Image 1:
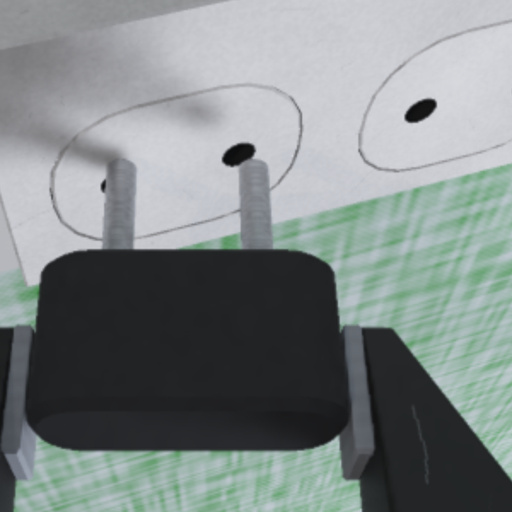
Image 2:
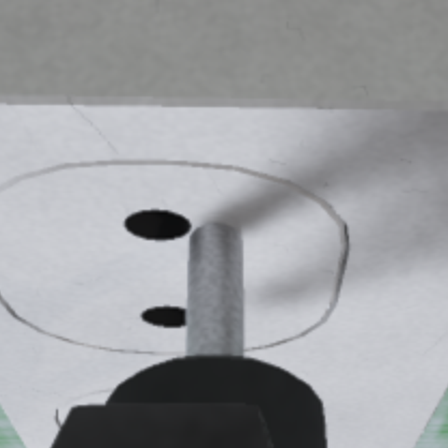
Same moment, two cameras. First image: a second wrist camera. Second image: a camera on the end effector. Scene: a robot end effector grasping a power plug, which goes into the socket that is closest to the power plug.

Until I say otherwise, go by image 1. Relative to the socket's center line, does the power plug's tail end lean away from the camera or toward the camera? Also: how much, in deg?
Toward, 5°

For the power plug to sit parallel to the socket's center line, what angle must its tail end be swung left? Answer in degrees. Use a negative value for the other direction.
-16

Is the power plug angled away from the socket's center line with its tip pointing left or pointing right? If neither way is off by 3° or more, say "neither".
Right

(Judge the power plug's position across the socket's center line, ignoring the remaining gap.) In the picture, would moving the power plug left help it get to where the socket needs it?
Yes

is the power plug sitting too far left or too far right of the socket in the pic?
too far right

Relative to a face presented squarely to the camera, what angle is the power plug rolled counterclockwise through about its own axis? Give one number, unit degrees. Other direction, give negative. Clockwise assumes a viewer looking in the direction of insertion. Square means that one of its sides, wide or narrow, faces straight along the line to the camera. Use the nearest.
0

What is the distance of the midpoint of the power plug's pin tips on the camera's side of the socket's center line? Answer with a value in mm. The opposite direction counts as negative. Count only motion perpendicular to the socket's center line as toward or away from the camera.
4.5
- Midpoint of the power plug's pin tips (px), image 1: (187, 166)
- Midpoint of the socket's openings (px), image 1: (179, 169)
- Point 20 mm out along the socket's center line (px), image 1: (220, 277)
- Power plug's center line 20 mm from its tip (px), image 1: (187, 283)
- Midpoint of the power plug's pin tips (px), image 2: (216, 313)
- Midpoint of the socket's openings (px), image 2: (163, 275)
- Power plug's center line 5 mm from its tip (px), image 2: (216, 358)
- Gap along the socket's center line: 3.4 mm
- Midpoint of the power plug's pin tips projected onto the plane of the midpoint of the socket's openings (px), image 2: (217, 277)
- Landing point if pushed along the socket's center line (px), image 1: (180, 148)
